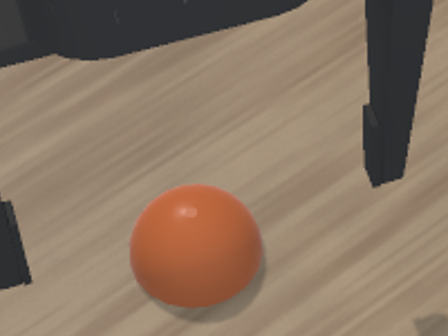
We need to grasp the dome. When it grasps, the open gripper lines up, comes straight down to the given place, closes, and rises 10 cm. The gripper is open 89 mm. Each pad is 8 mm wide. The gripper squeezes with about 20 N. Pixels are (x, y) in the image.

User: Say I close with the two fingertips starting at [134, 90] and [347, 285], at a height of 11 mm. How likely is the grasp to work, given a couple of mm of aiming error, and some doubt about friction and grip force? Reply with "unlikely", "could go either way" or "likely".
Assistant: unlikely
